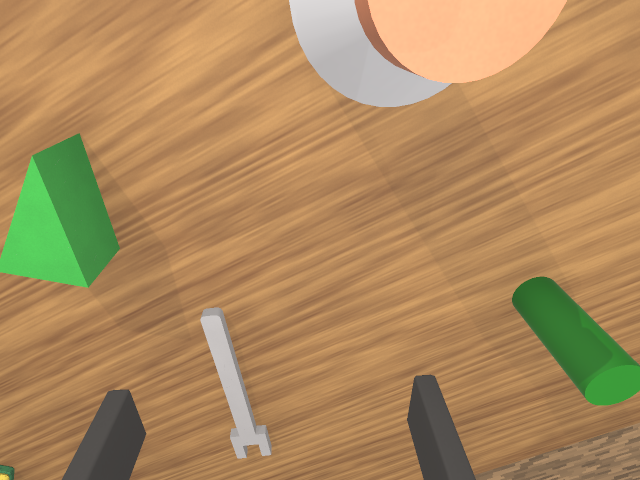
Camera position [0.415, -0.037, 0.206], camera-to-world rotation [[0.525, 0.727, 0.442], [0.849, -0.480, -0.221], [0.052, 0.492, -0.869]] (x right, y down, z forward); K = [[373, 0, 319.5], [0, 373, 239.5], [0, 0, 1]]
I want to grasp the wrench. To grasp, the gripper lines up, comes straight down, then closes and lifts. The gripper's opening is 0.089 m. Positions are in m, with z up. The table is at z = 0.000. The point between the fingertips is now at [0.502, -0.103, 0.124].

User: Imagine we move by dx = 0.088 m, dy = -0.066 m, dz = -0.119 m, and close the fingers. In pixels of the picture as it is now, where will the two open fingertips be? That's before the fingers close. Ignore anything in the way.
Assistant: [219, 364] and [338, 358]

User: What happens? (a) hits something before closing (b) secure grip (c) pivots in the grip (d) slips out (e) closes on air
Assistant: a

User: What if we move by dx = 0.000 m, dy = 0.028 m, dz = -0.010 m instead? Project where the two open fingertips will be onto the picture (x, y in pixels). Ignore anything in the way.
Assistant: [214, 351] and [476, 339]

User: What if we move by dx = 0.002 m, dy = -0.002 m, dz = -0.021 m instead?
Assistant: [161, 364] and [393, 353]
